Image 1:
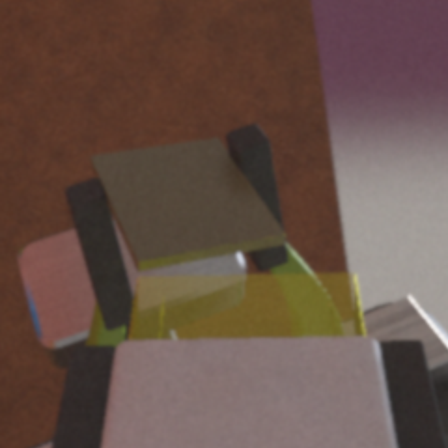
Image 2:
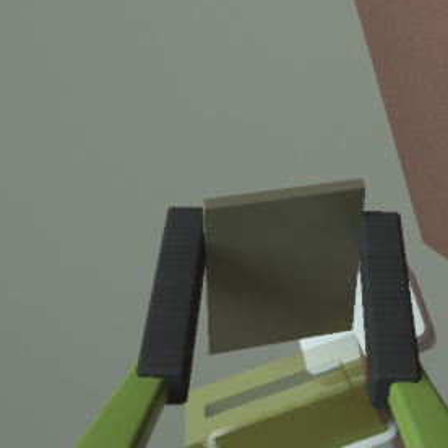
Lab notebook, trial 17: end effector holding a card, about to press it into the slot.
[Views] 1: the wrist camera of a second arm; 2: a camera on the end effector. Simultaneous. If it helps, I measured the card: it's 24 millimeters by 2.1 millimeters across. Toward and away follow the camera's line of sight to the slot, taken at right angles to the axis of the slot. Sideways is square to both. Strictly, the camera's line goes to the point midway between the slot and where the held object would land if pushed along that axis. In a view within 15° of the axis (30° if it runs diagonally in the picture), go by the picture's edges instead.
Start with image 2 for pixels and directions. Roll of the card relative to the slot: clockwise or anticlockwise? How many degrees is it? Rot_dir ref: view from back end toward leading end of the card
Anticlockwise, 5°
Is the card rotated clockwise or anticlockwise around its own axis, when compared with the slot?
Anticlockwise
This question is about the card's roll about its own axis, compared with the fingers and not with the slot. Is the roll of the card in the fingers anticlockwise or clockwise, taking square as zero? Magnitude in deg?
Anticlockwise, 12°
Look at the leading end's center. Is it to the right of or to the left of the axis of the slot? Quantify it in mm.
Right, 5.1 mm
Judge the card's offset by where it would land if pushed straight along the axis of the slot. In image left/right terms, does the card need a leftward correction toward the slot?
Yes
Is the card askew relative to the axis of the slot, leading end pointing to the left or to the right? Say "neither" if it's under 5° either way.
Left
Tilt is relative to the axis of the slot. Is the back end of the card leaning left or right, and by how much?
Right, 19°
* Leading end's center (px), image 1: (213, 253)
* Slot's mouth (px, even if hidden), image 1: (246, 300)
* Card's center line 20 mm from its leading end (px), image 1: (175, 185)
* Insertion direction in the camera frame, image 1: [0.02, 0.47, -0.88]
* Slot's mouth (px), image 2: (272, 387)
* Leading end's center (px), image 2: (280, 337)
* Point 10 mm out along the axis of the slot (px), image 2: (251, 351)
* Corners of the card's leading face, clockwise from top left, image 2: (207, 344), (349, 320), (352, 331), (208, 356)
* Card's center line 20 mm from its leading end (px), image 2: (283, 251)
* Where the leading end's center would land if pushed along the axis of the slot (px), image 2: (298, 371)
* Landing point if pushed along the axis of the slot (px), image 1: (212, 294)
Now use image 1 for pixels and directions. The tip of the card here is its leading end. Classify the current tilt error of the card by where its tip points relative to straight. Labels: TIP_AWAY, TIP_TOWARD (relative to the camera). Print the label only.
TIP_TOWARD
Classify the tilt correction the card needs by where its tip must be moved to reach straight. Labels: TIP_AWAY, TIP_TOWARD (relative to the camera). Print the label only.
TIP_AWAY
